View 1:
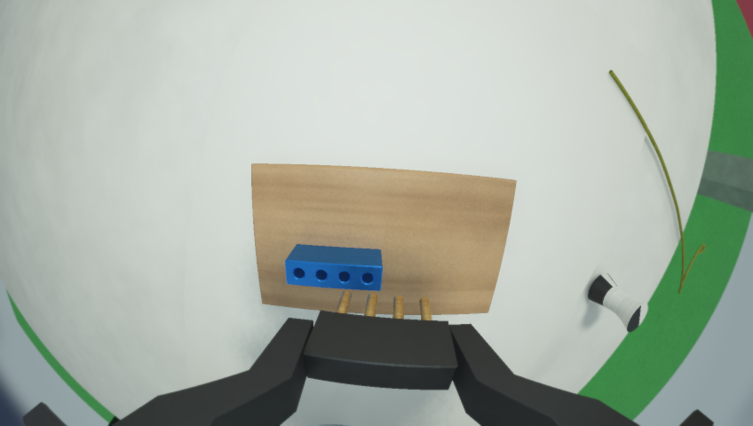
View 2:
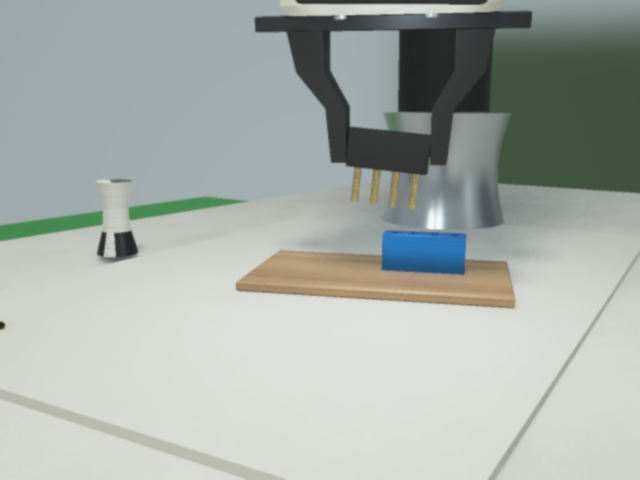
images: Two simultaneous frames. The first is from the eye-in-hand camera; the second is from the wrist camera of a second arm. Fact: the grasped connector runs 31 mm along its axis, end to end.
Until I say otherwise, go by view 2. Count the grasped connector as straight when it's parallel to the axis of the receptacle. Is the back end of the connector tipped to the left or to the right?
right
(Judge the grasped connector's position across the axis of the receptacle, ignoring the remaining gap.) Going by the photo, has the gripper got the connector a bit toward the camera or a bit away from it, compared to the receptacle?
A bit away from the camera, 2.3 mm.
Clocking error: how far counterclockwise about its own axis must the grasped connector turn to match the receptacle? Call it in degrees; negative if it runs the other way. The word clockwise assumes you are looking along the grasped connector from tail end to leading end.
0
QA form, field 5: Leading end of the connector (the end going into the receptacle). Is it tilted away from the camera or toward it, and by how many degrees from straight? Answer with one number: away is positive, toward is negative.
-3°
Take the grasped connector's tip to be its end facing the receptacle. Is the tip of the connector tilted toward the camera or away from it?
toward
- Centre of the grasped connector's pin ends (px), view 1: (385, 298)
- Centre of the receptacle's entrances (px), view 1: (332, 276)
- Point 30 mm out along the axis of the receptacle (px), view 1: (317, 332)
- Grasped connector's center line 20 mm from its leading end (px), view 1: (381, 344)
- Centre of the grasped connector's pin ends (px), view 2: (382, 205)
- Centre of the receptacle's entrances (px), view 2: (424, 233)
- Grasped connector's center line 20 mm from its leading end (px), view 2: (388, 156)
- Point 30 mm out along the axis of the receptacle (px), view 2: (427, 160)
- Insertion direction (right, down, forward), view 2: [-0.01, 0.98, 0.19]
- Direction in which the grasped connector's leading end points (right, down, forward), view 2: [-0.10, 0.98, 0.15]
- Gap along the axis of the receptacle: 11.0 mm
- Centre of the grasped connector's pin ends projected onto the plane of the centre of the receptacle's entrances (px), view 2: (382, 231)
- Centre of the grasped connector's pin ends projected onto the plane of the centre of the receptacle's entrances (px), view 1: (384, 281)
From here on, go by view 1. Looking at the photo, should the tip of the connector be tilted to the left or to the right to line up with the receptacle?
To the left.
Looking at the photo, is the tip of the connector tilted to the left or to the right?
To the right.
